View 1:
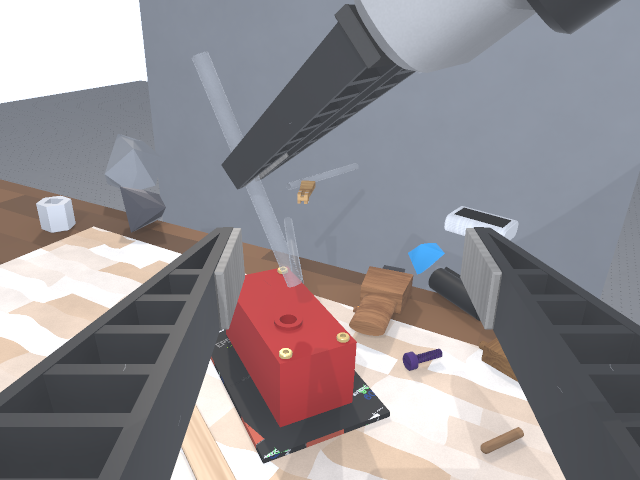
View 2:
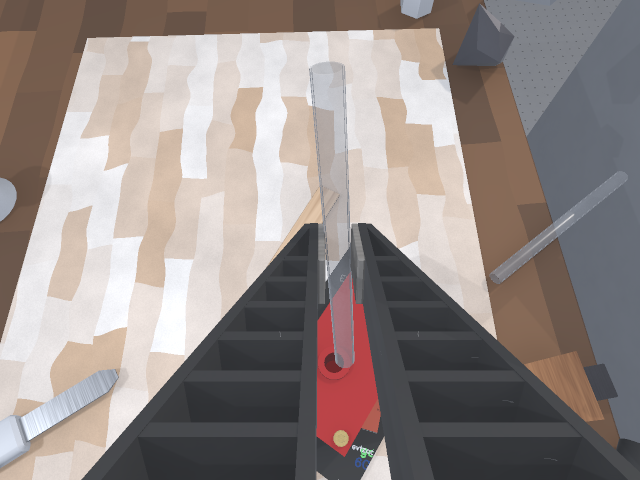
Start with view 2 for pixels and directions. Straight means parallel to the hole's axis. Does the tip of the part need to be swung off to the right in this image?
No.
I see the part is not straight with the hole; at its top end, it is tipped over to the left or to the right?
It is tipped to the left.
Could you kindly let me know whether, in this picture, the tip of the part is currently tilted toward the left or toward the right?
The tip is tilted toward the right.
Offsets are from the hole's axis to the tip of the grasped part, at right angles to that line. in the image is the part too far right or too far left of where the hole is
too far right
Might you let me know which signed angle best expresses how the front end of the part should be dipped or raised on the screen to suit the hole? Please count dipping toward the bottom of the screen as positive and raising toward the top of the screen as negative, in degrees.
-23.9°
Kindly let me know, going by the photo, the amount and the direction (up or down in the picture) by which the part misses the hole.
Down, 1.4 mm
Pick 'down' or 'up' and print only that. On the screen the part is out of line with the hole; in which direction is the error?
down
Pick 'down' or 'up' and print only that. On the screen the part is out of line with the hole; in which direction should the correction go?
up
